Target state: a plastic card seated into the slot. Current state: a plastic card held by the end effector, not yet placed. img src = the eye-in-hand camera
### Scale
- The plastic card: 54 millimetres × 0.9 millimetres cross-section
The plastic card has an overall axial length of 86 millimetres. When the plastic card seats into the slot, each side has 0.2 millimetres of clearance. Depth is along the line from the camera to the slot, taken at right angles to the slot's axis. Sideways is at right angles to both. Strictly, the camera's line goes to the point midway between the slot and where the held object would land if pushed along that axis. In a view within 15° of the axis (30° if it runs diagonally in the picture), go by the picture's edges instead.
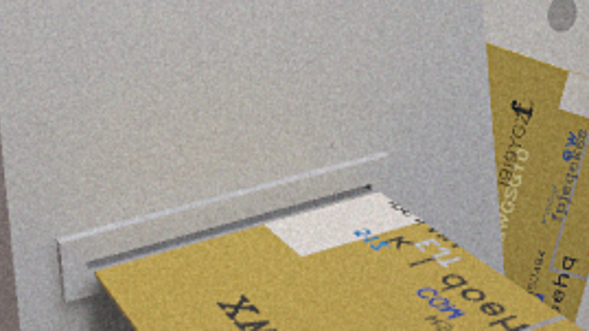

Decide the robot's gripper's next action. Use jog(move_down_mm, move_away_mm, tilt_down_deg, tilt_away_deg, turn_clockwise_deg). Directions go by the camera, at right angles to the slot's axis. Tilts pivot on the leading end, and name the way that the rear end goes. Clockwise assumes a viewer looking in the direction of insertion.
jog(0.0, -0.2, 0, 0, 0)
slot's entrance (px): (235, 225)
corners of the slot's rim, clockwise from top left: (92, 260), (366, 185), (367, 192), (92, 268)
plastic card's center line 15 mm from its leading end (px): (292, 277)
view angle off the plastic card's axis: 38°
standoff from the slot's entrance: 2.2 mm
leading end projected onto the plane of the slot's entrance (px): (236, 226)
